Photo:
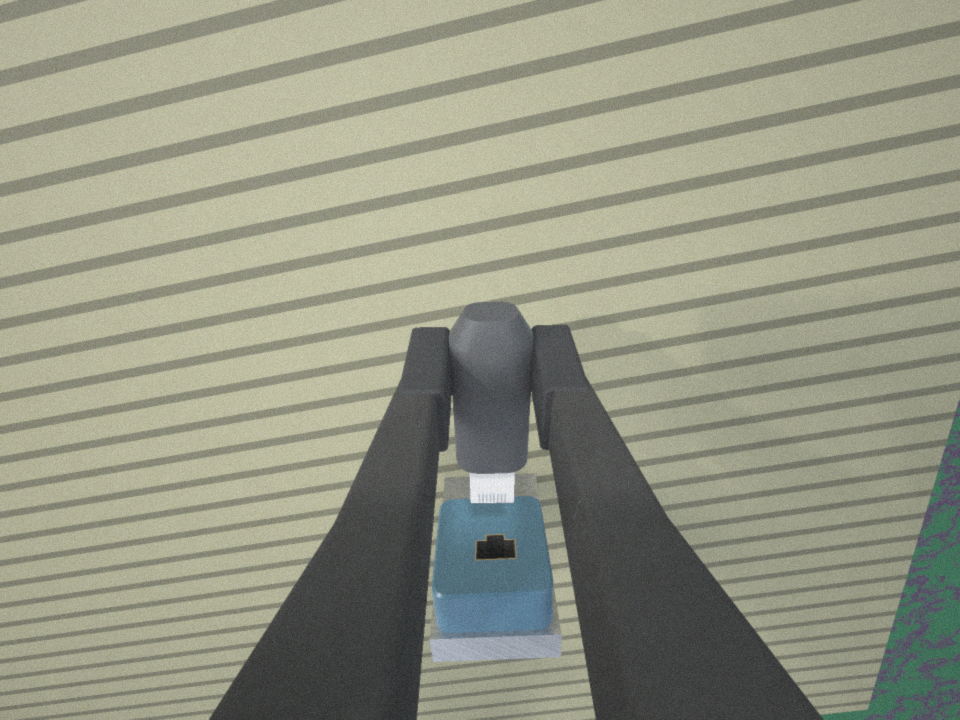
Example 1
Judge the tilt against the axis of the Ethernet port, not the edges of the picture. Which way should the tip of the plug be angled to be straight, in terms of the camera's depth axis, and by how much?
Toward the camera, 7°

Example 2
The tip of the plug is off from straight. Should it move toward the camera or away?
toward

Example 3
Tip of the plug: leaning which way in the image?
Left

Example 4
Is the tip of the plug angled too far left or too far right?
Too far left

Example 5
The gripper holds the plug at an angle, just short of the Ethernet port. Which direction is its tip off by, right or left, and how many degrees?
Left, 2 degrees

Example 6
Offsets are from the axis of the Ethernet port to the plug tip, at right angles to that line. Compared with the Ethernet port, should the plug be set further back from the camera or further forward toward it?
Further back

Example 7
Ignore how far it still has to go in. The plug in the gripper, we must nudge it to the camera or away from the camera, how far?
Away from the camera, 5 mm.

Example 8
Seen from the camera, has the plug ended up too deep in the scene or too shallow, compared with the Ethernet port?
Too shallow
